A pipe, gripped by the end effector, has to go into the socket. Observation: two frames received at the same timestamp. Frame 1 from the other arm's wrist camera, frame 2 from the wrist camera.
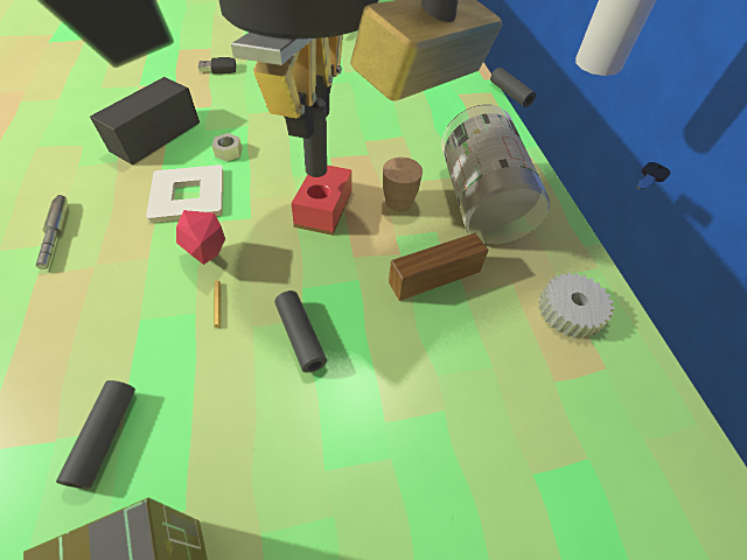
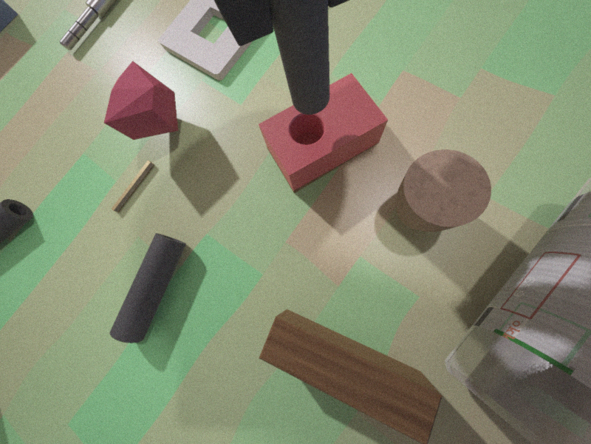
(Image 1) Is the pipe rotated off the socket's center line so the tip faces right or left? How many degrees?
1° left
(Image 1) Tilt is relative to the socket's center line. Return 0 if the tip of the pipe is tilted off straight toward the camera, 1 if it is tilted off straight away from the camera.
1
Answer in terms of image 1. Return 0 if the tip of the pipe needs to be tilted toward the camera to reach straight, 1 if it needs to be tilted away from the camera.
0
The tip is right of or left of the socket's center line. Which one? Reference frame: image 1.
Left
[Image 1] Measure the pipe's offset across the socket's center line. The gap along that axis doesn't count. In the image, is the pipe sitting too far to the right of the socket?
No
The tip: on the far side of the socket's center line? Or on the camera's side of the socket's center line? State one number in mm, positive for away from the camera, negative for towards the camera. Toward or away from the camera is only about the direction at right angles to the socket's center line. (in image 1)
4.3
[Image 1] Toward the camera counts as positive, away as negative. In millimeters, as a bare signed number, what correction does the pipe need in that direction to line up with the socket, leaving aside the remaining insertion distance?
4.3
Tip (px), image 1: [316, 169]
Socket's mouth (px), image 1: [318, 191]
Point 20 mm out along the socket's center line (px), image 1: [317, 165]
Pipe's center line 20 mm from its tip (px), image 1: [315, 144]
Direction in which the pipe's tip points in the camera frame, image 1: [-0.07, 0.56, 0.82]
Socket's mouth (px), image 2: [306, 128]
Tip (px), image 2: [310, 97]
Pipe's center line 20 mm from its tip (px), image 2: [304, 54]
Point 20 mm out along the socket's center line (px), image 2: [303, 94]
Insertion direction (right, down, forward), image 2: [0.10, 0.24, 0.97]
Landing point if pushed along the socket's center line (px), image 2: [312, 120]
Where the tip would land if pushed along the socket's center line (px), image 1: [317, 187]
